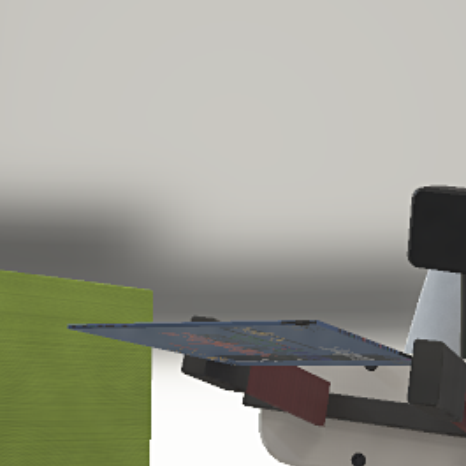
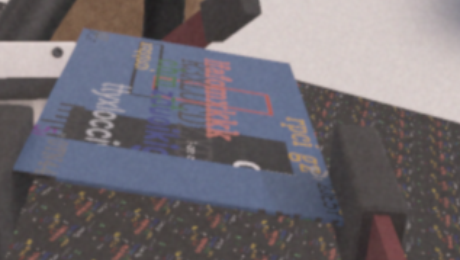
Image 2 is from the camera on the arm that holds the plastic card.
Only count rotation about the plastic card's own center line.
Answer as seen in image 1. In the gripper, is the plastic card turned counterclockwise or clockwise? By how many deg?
6° counterclockwise
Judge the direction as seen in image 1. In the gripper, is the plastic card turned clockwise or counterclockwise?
counterclockwise
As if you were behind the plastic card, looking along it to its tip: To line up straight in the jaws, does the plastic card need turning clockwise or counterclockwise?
counterclockwise
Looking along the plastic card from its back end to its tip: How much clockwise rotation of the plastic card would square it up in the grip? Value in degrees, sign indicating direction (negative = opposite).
-6
